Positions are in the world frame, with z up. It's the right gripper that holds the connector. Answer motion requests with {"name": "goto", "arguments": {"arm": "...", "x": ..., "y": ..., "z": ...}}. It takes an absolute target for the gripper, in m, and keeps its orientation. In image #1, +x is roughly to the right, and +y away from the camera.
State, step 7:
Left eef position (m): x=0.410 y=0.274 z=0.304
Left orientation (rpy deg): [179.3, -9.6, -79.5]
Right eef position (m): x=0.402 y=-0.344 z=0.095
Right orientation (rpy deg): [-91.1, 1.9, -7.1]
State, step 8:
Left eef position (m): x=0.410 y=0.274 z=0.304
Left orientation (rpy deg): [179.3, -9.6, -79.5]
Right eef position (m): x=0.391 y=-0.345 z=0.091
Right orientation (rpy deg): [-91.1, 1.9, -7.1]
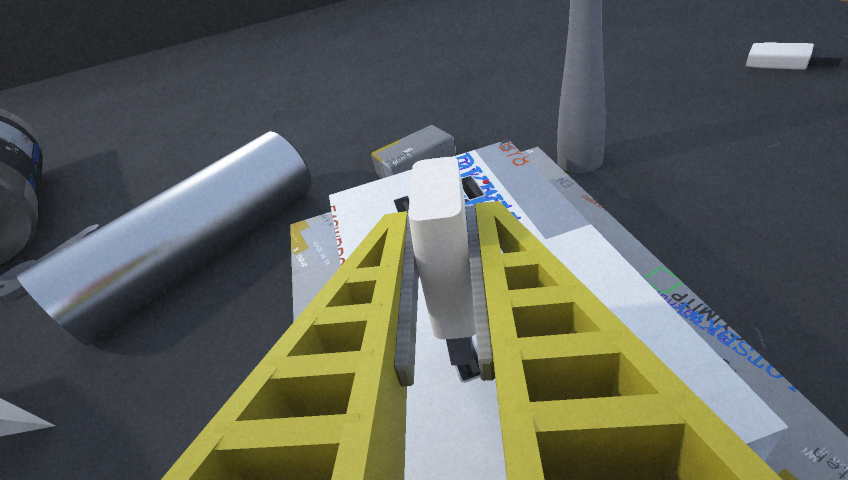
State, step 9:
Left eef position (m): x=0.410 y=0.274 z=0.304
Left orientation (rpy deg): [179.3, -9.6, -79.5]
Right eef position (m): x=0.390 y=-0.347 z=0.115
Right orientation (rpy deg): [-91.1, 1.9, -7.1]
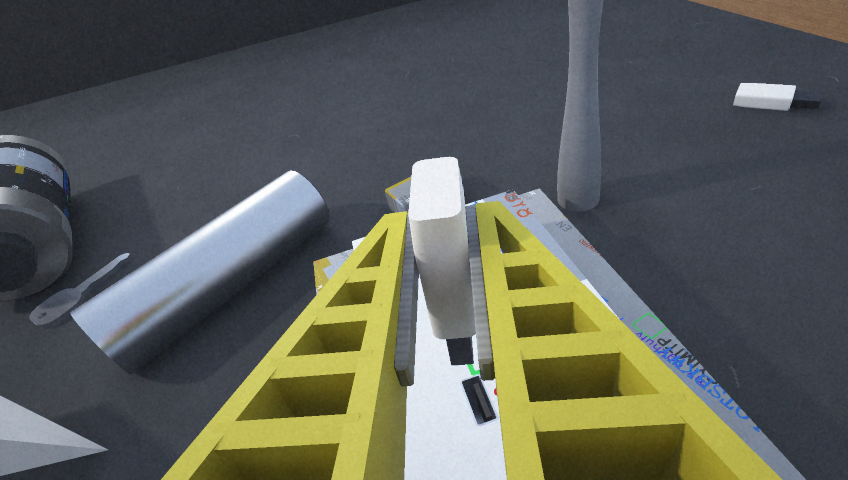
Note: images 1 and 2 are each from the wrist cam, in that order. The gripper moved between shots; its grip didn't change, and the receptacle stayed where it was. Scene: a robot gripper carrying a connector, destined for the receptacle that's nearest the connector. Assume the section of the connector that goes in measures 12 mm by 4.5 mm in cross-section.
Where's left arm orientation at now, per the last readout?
[179.3, -9.6, -79.5]
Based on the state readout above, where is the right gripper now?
x=0.390 y=-0.347 z=0.115
